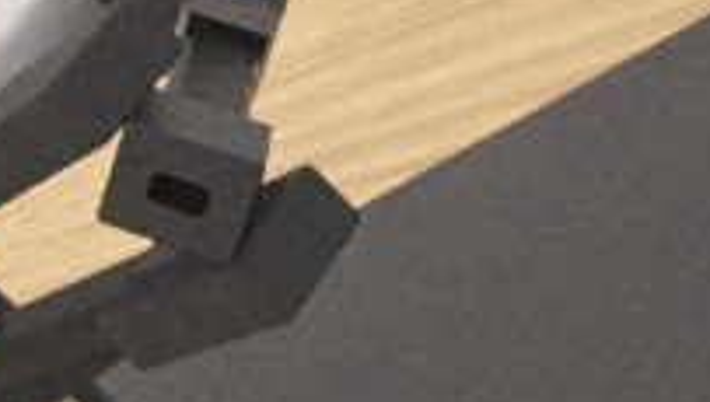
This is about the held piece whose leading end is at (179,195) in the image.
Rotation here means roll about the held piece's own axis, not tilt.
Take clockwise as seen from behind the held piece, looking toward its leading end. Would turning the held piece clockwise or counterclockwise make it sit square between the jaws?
counterclockwise

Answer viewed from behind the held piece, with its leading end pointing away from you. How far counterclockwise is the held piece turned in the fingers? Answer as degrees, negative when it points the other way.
-28

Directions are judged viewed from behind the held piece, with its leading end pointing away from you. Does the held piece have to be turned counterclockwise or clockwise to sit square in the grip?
counterclockwise

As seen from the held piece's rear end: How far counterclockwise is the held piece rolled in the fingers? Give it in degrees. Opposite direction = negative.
-28
